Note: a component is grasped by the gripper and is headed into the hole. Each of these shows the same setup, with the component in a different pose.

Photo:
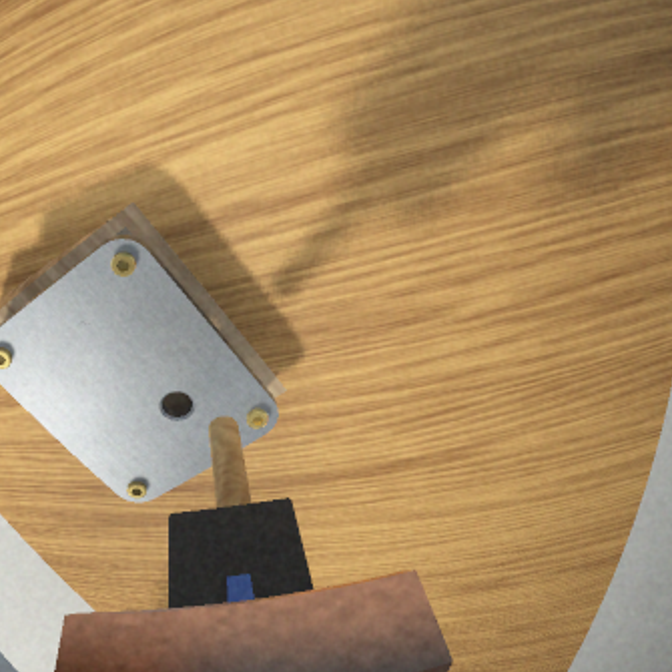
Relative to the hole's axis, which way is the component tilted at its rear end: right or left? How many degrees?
1° right
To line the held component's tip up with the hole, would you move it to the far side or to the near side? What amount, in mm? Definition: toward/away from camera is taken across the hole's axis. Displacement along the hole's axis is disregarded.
1.0 mm to the far side

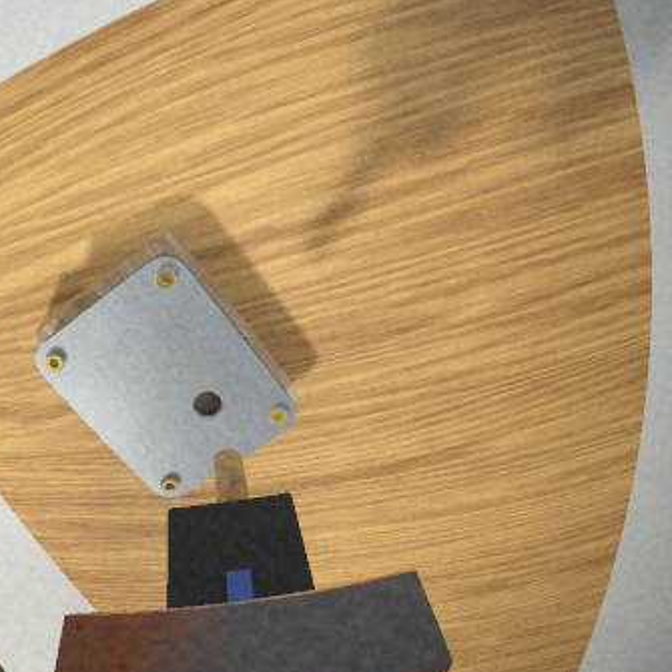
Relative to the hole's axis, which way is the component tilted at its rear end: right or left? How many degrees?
0°
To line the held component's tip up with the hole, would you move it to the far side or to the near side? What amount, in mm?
0.1 mm to the far side

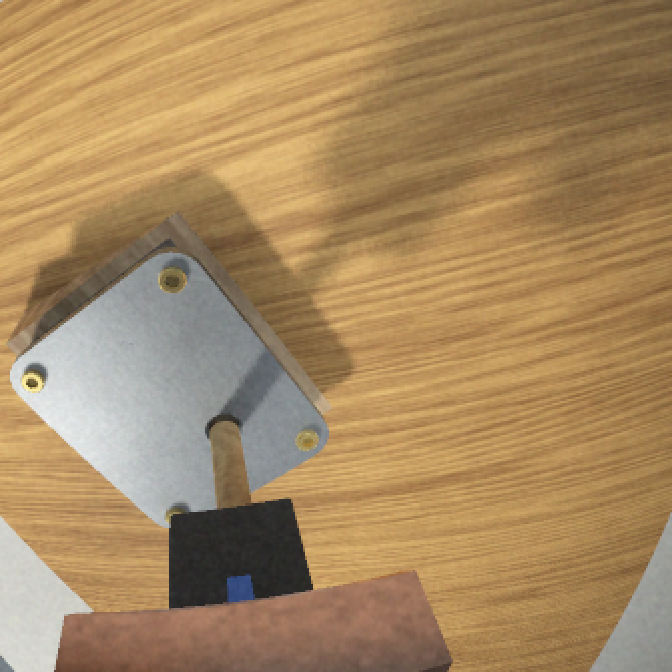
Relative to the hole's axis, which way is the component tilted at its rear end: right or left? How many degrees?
0°
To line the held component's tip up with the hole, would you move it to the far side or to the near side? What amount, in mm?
0.0 mm

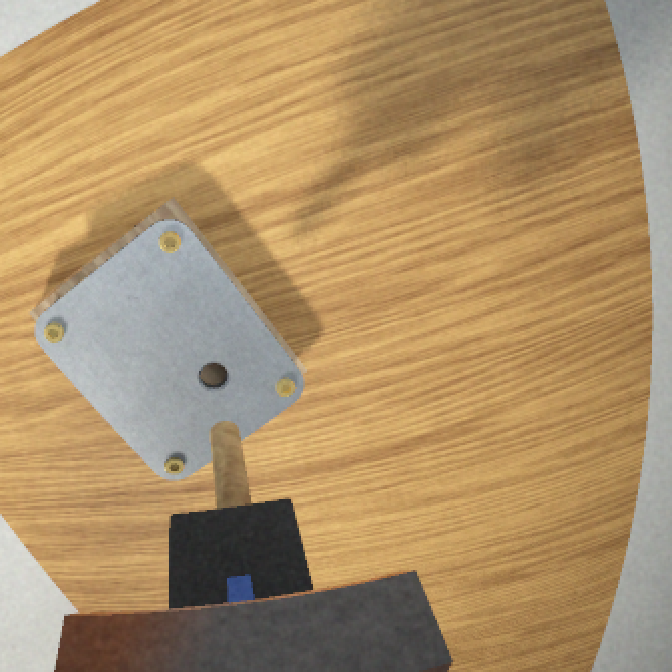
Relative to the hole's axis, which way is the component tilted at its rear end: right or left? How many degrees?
3° left
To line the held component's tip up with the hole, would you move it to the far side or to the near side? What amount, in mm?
2.7 mm to the near side

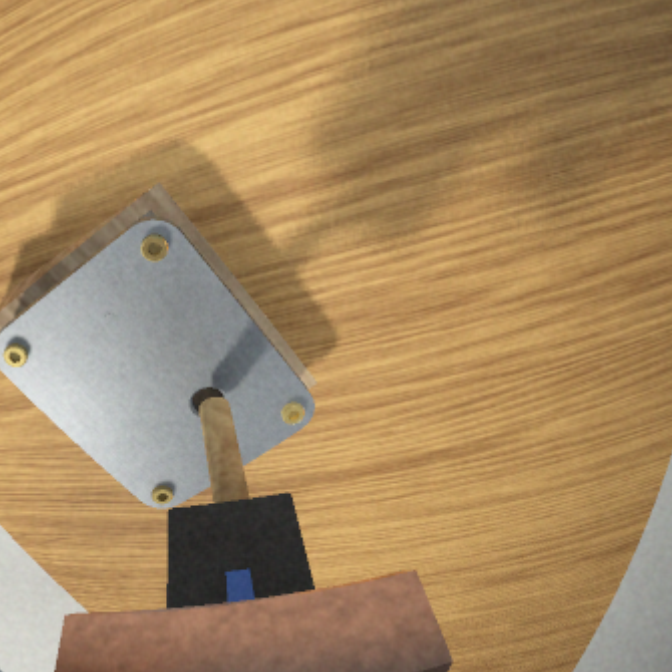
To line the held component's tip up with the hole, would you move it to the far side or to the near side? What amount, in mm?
1.1 mm to the far side

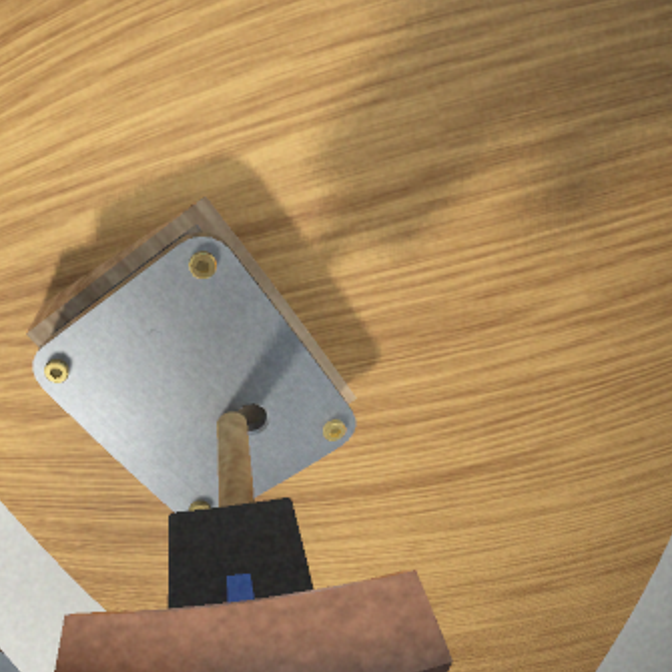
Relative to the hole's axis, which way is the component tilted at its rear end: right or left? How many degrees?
3° left

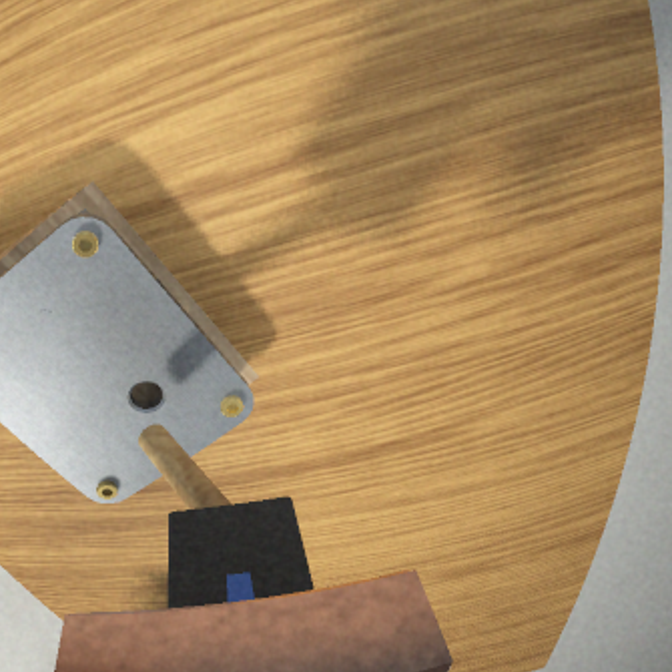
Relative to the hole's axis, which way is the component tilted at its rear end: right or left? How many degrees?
22° right
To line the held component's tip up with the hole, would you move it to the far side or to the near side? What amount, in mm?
4.2 mm to the near side

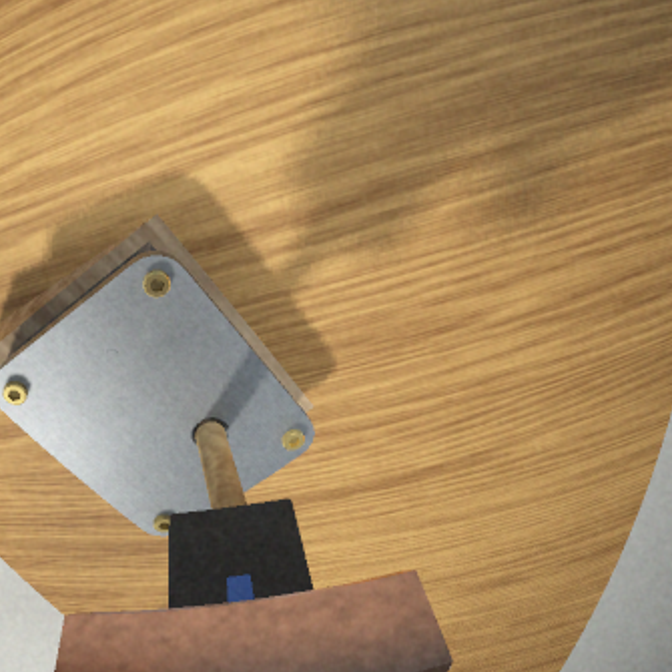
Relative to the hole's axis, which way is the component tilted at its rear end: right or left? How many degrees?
0°
